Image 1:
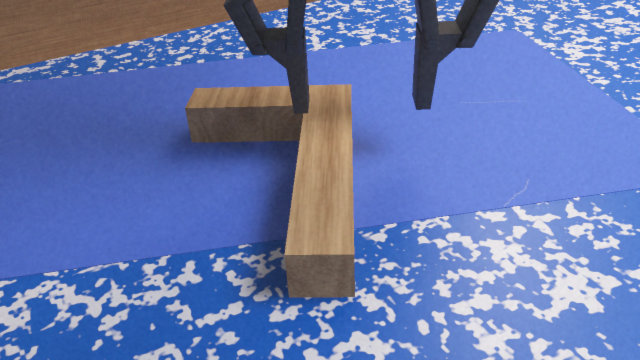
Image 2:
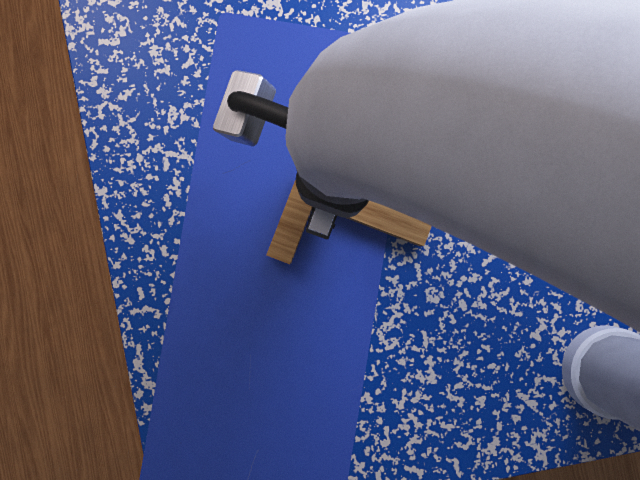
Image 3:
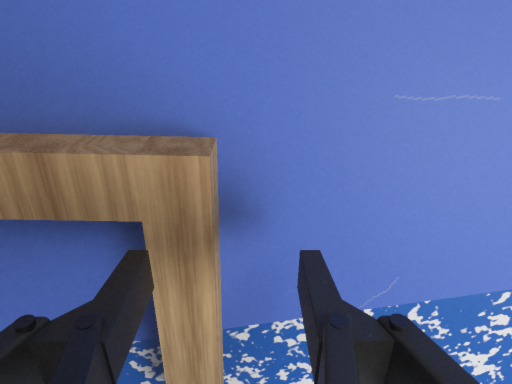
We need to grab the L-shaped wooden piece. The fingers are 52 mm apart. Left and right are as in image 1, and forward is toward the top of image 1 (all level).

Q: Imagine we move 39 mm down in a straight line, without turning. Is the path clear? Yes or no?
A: No
